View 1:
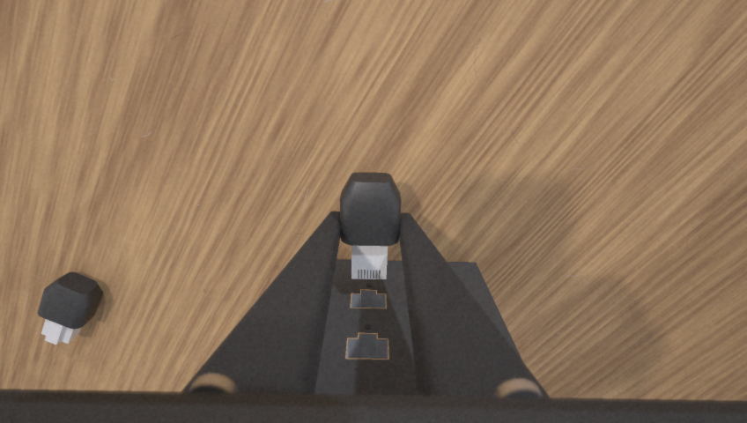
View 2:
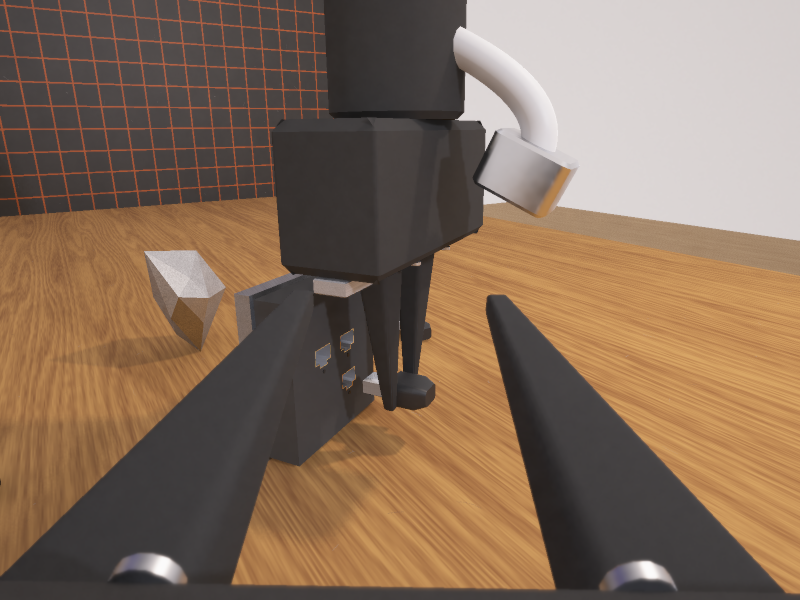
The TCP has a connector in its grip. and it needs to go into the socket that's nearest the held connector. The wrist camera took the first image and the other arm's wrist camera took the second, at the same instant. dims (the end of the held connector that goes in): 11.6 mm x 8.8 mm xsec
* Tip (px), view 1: (369, 273)
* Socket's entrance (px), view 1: (368, 300)
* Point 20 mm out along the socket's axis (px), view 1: (369, 253)
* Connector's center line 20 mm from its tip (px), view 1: (370, 222)
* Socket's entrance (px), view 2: (348, 377)
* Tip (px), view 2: (368, 381)
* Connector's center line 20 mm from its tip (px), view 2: (402, 389)
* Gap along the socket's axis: 11.7 mm
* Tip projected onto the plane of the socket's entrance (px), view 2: (348, 377)
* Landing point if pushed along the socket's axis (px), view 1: (368, 300)
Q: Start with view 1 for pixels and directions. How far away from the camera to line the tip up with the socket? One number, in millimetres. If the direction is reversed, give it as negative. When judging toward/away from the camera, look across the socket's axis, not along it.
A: -0.3
